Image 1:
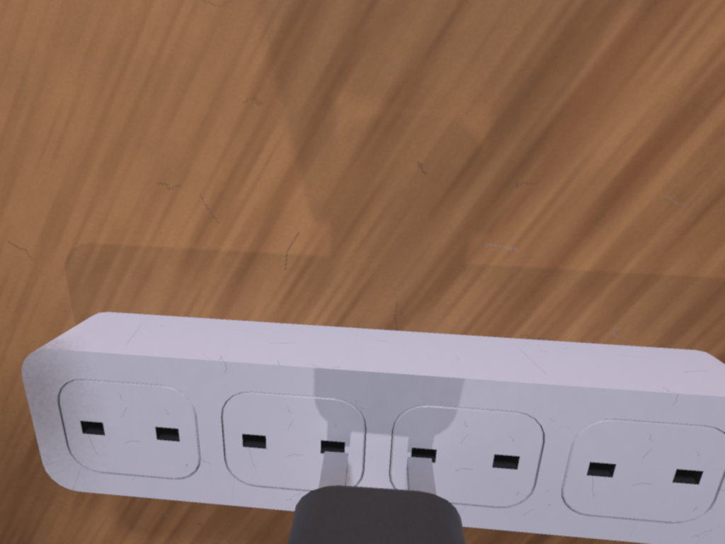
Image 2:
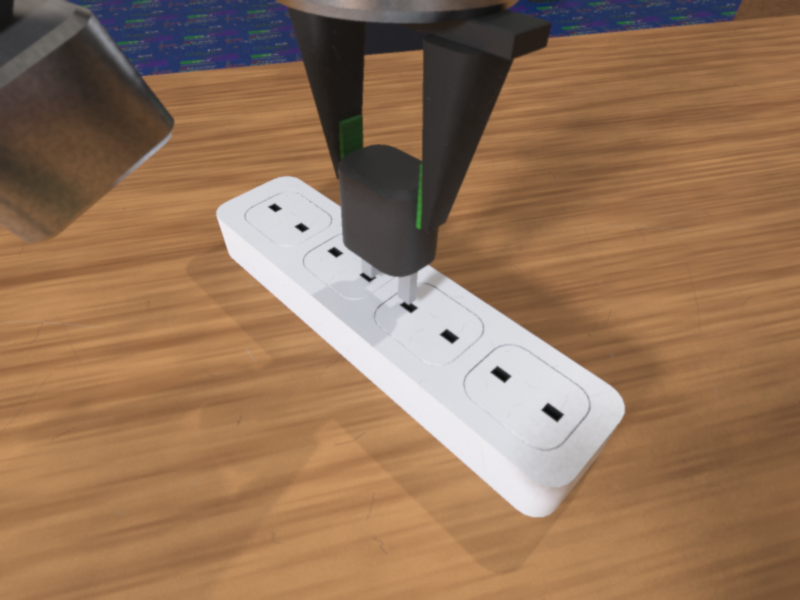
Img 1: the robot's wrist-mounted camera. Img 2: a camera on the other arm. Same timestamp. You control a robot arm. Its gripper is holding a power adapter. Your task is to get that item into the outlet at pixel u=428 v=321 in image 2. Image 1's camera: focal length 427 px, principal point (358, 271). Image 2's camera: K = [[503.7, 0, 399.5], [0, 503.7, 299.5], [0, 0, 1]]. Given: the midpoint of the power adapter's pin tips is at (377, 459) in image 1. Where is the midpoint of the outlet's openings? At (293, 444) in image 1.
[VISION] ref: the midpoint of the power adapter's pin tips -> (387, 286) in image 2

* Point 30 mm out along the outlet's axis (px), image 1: (261, 543)
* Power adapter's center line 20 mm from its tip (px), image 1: (376, 528)
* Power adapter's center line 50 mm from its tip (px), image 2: (390, 178)
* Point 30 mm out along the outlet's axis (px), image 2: (432, 265)
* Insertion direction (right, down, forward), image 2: [0.00, 0.68, 0.73]
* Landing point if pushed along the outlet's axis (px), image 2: (388, 290)
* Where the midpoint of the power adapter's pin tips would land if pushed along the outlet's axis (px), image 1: (377, 451)

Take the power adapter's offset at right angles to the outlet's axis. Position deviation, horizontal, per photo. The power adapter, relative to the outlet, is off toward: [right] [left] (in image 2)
Left

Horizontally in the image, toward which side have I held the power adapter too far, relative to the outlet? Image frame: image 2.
The left.

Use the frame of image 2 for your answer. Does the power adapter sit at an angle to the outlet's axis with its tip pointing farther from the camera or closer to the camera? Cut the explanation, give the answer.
Closer

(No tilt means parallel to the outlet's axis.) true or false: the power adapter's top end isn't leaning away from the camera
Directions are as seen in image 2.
false

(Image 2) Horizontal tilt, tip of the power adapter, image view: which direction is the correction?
Right

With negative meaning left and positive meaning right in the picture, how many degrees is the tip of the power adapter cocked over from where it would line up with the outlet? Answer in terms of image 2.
-2°

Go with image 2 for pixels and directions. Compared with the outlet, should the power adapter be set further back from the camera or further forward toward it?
Further forward

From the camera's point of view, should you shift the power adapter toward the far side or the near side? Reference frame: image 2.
The near side
